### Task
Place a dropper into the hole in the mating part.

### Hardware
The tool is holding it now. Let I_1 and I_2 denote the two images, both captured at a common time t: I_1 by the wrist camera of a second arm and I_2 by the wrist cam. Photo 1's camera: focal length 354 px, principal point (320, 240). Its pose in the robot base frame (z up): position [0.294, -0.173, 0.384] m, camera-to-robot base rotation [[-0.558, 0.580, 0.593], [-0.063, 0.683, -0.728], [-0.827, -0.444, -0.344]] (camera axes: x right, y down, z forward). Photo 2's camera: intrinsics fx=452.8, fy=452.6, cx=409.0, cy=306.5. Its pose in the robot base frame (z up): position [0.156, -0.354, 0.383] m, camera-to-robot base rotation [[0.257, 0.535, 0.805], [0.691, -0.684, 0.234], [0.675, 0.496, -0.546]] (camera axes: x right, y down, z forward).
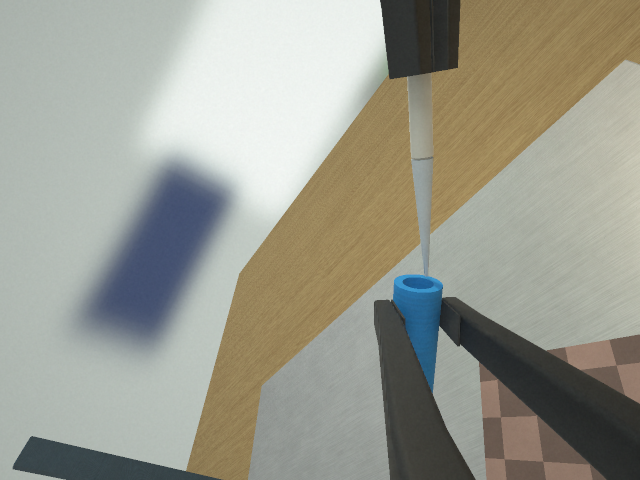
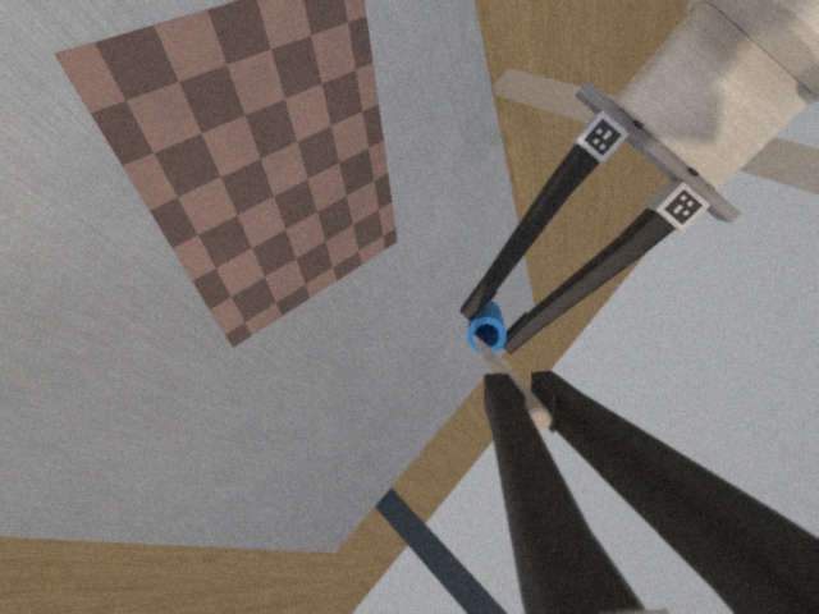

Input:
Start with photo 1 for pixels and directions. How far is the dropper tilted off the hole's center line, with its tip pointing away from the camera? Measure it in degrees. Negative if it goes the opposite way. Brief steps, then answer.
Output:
If it were straight, the dropper would be seen about 69° from end-on
It's seen about 60° from end-on
Its tail end leans 69 - 60 = 9° nearer to the camera, so its tip points further from the camera
Answer: 9

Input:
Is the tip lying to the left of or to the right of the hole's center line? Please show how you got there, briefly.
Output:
Tip at (426, 275), hole at (418, 282)
Gap along the axis ≈ 1.6 mm
Pushed straight in, it lands at (426, 279)
Its miss has a component of 7.8 px to the right
Scale that way ≈ 2.31 px/mm
Offset = 7.8 / 2.31 = 3.4 mm
Answer: Right

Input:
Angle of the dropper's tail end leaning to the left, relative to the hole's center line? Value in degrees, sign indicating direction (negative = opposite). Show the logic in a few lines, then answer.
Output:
Tip at (426, 275)
50 mm back along its center line: (422, 167)
If it were straight, that would be at (435, 164)
The difference has a component of 12.4 px to the left
At about 2.54 px/mm, that's 12.4 / 2.54 = 4.9 mm
Its tail end leans asin(4.9 / 50) = 6° that way, so its tip points to the right
Answer: 6

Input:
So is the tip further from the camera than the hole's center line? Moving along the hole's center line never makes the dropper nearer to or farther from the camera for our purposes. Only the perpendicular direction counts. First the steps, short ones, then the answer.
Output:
Photo 1: tip at (426, 275), hole at (418, 282)
Photo 2: tip at (474, 336), hole at (486, 335)
Let g be the gap along the axis, d the offset away from photo 1's camera, and s the offset to the right in photo 1
s ≈ 3.4 mm
In photo 1 it looks 3.6 mm out along the axis: 0.93 g + 0.37 d = 3.6
In photo 2 it looks -6.7 mm across the axis (right is positive): -0.9 d - 0.44 s = -6.7
Solving: g = 1.6 mm, d = 5.8 mm
Answer: Yes

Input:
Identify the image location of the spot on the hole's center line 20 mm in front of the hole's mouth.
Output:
(421, 239)

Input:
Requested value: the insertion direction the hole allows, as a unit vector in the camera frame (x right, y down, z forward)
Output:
[0.01, 0.96, 0.27]

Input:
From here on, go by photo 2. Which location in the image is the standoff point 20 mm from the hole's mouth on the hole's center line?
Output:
(487, 345)

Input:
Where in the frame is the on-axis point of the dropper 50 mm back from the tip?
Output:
(496, 365)

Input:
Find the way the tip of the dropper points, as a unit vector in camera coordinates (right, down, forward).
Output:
[-0.05, -0.19, 0.98]

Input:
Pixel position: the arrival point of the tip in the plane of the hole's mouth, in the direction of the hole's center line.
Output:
(474, 335)

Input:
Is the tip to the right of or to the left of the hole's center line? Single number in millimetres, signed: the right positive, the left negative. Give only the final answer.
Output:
-6.7

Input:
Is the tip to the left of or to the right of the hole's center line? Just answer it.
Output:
Left
